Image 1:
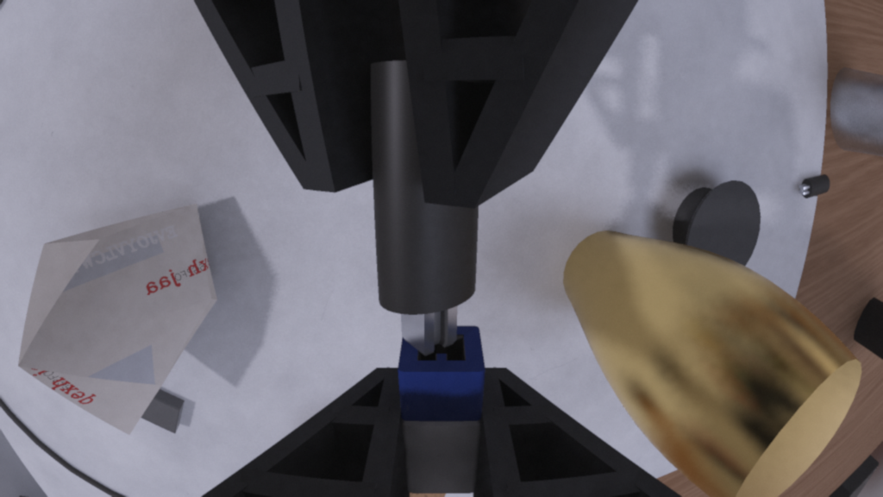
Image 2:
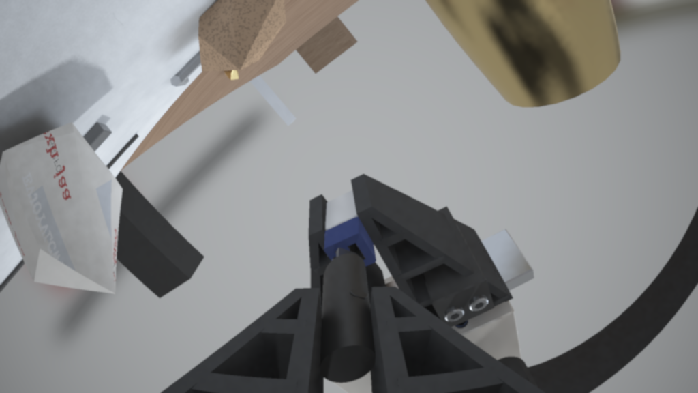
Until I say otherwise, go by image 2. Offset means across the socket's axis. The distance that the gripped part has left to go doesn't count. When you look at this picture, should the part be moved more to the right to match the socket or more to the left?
right
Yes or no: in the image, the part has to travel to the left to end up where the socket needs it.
No
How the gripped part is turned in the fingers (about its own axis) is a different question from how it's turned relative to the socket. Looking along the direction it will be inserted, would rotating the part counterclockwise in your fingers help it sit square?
Yes
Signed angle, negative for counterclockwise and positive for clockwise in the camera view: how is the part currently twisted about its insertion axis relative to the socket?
-38°
